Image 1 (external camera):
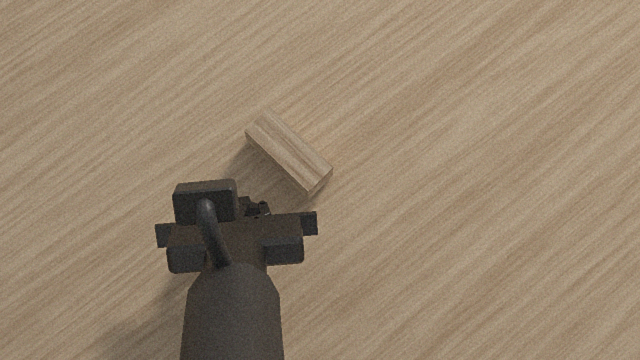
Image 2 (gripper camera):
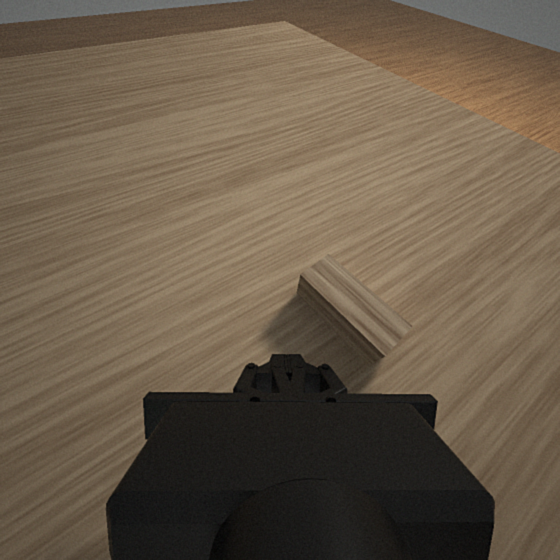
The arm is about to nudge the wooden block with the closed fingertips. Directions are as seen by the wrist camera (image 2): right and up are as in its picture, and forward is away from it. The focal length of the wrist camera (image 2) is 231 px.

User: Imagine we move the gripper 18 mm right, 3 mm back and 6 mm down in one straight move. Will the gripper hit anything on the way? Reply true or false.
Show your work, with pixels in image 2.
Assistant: Path of the gripper's tip: (286, 362) to (313, 373)
Height above the table: 12 mm to 12 mm
Nothing is in the way.
Answer: false
